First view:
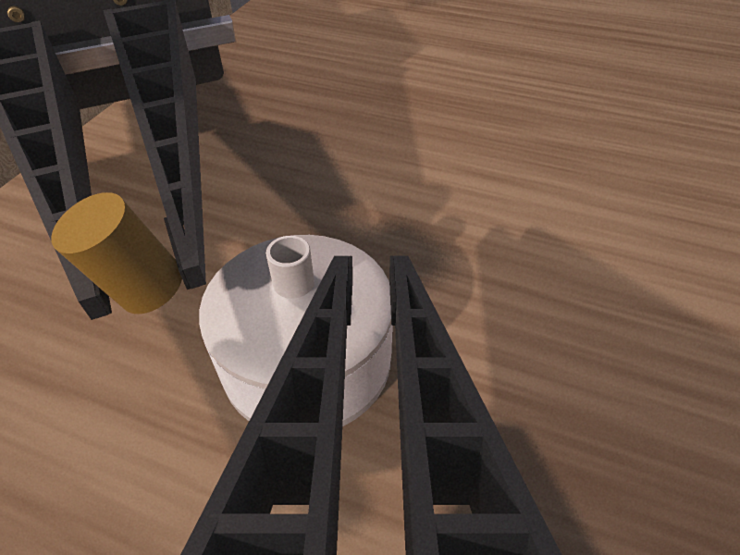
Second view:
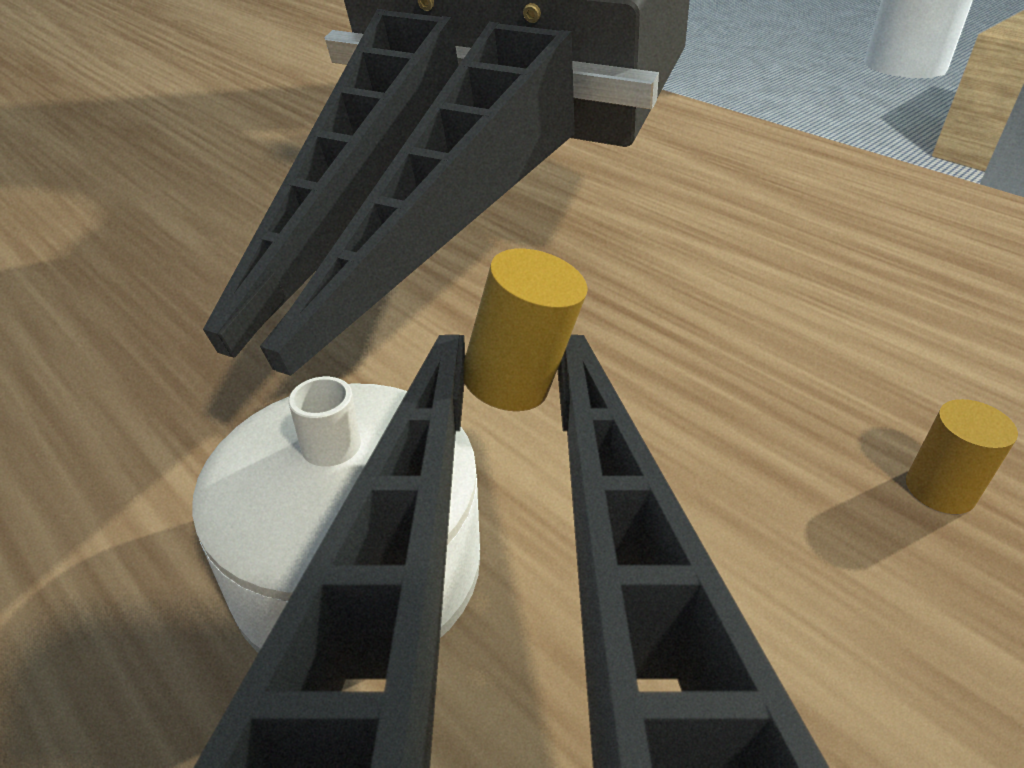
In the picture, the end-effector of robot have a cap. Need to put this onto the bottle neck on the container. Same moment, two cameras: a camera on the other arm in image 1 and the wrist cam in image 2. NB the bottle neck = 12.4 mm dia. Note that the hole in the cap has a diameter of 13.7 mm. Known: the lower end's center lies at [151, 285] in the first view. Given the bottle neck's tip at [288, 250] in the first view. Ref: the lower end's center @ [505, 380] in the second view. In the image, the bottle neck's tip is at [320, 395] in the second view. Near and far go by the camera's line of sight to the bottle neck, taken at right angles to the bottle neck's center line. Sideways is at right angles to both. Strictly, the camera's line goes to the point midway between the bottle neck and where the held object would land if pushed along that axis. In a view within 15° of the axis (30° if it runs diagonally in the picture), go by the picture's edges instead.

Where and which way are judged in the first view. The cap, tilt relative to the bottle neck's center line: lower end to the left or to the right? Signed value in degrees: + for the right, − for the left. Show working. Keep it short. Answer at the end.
Lower end at [151, 285]
20 mm back along its center line: [102, 236]
If it were straight, that would be at [123, 228]
The difference has a component of 23.4 px to the left
At about 4.71 px/mm, that's 23.4 / 4.71 = 5.0 mm
Its rear end leans asin(5.0 / 20) = 14° that way, so its lower end points to the right
Answer: 14
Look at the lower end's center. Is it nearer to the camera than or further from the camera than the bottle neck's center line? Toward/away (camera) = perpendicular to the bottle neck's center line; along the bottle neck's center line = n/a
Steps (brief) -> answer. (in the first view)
The first view: lower end at [151, 285], bottle neck at [288, 250]
The second view: lower end at [505, 380], bottle neck at [320, 395]
Let g be the gap along the axis, d the offset away from the first view's camera, and s the offset to the right in the first view
s ≈ -36.7 mm
In the first view it looks -3.4 mm out along the axis: 0.71 g + 0.69 d + 0.12 s = -3.4
In the second view it looks -4.8 mm out along the axis: 0.77 g - 0.6 d + 0.23 s = -4.8
Solving: g = 3.3 mm, d = -1.9 mm
Answer: nearer
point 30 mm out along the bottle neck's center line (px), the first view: [272, 161]
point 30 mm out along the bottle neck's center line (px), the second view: [290, 265]
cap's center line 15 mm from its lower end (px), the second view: [524, 321]
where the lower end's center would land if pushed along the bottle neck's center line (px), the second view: [505, 392]
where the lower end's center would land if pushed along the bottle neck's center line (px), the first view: [155, 293]
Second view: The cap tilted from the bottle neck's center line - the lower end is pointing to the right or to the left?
left
